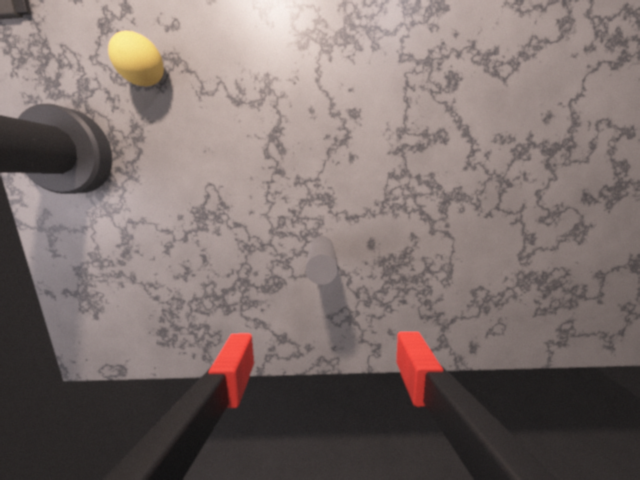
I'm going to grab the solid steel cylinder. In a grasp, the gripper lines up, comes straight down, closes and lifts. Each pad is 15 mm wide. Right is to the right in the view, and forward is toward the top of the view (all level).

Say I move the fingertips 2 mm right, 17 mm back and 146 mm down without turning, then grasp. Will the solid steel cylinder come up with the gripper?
No

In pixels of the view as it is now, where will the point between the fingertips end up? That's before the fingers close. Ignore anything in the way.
(324, 276)

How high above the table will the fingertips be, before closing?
37 mm
